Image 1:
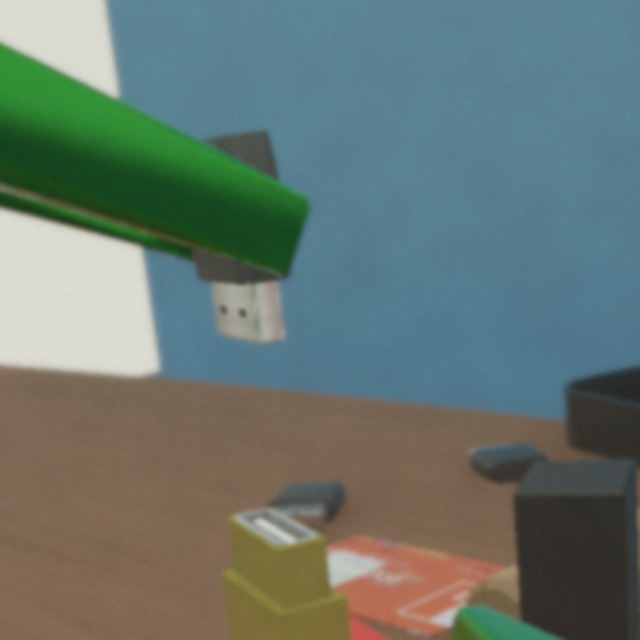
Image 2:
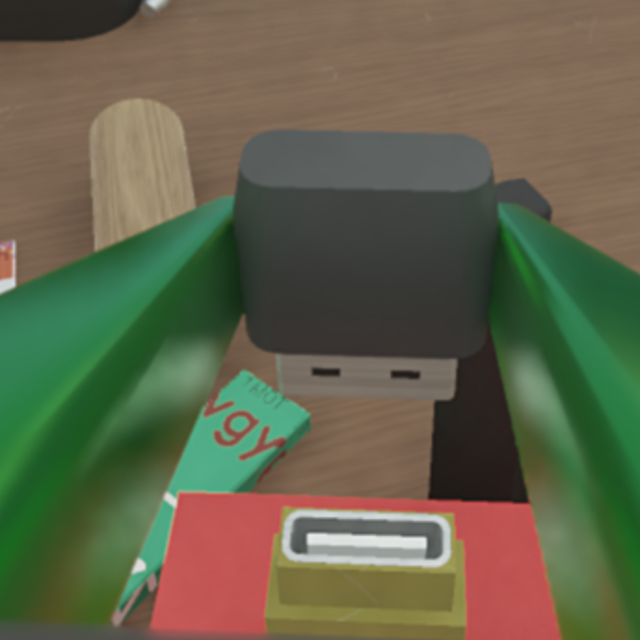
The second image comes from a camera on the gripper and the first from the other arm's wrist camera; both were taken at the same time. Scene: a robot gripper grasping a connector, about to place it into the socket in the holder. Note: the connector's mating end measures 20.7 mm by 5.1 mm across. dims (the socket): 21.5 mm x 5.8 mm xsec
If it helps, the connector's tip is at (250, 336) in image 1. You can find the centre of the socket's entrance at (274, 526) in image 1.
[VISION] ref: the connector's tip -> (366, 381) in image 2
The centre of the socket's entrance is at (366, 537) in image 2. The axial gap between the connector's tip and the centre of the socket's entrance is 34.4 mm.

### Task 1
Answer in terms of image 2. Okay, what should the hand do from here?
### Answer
It's lined up and straight, so push it straight in.

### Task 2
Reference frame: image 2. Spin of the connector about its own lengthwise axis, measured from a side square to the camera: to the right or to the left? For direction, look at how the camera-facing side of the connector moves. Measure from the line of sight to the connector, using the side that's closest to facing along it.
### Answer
Left
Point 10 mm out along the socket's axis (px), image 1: (267, 472)
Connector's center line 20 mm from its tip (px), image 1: (234, 221)
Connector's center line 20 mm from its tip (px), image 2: (366, 263)
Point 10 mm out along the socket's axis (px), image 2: (366, 497)
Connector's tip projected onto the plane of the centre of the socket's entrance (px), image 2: (367, 537)
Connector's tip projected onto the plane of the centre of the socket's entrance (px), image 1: (275, 526)
